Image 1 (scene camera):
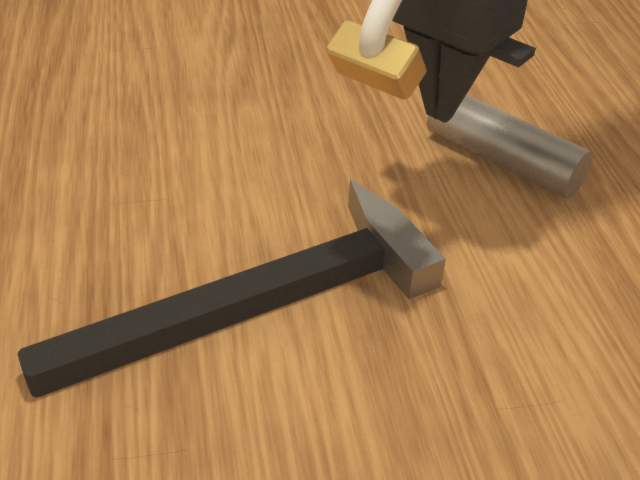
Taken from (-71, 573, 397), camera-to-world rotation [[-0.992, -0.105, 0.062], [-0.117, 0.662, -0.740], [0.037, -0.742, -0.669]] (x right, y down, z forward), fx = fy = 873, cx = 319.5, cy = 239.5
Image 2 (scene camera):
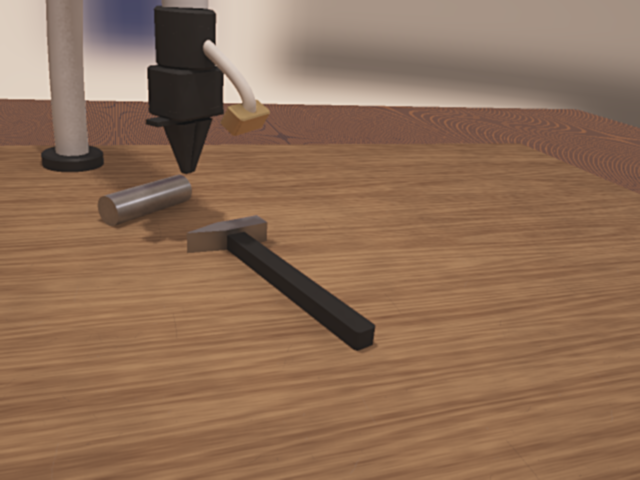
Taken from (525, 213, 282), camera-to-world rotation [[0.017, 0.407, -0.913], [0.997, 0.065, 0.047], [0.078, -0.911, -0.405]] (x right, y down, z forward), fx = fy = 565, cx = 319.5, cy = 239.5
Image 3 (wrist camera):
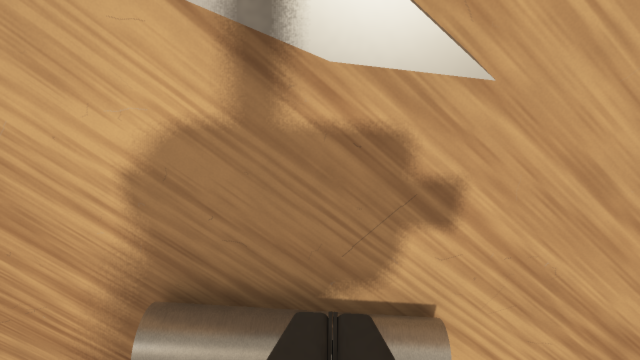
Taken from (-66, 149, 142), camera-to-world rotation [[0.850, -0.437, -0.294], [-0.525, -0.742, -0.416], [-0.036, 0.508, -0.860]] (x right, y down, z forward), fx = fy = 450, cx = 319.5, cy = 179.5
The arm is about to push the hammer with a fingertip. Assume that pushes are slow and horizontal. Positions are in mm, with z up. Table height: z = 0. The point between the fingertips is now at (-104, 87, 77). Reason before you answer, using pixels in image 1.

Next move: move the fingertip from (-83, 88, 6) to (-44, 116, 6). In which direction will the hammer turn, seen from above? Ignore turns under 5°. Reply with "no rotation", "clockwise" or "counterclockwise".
Center of mass: (371, 250)
Path: (396, 198) to (337, 218)
Looking along the push, its line passes 44 mm right of the center of mass.
Pushing on the right turns it counterclockwise.
Answer: counterclockwise
